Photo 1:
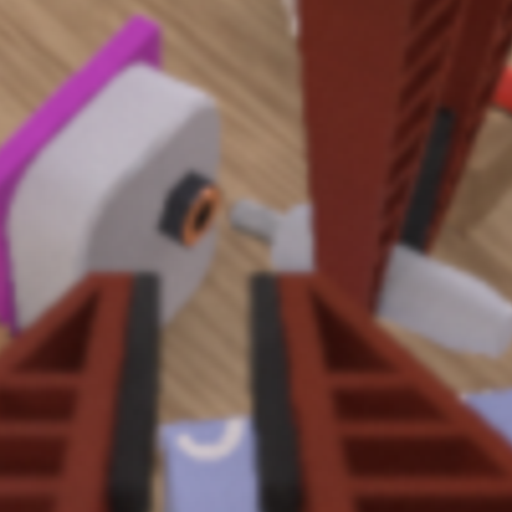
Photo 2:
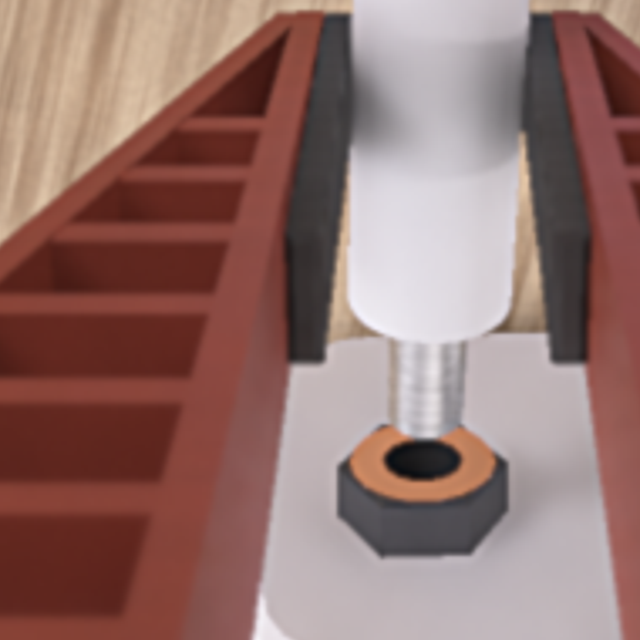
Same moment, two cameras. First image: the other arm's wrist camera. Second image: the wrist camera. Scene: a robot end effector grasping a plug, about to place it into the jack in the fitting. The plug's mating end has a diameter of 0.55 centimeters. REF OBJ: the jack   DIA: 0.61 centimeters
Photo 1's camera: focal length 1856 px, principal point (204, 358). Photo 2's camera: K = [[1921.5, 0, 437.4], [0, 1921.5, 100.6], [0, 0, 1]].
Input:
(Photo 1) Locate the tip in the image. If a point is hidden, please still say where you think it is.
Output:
(234, 211)
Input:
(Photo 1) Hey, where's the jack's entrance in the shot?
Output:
(202, 216)
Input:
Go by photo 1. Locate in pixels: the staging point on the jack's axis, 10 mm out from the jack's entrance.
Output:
(252, 242)
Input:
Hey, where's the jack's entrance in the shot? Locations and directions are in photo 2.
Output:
(422, 460)
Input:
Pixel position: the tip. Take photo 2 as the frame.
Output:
(425, 423)
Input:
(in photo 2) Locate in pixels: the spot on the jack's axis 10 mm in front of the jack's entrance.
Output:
(422, 344)
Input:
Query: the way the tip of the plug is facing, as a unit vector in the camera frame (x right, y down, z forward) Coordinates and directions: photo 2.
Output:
[-0.03, 0.88, 0.47]
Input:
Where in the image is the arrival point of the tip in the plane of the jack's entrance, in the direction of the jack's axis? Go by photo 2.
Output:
(425, 497)
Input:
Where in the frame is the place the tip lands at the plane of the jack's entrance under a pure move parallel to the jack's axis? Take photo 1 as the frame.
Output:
(202, 195)
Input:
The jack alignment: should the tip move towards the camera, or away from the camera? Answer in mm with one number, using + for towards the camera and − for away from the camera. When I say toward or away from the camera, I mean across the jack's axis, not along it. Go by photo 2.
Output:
-5.1
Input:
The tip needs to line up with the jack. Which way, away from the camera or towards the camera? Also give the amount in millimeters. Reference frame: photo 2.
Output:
away, 5.1 mm
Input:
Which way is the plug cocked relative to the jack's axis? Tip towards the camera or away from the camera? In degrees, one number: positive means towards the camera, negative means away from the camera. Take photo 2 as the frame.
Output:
-6
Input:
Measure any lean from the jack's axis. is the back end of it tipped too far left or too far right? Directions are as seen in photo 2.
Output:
right
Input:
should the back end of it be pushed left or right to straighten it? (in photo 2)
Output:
left
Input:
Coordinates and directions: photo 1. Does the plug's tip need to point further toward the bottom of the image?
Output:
No
